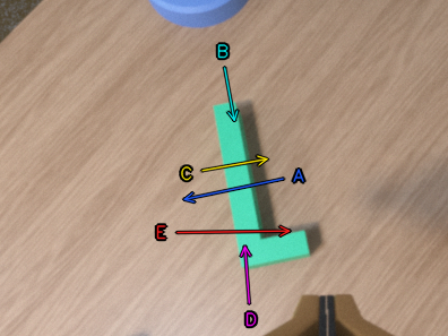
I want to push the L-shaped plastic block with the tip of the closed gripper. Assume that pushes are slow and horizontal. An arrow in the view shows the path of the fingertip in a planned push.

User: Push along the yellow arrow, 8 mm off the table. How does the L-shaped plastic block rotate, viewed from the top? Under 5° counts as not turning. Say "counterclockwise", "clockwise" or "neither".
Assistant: clockwise
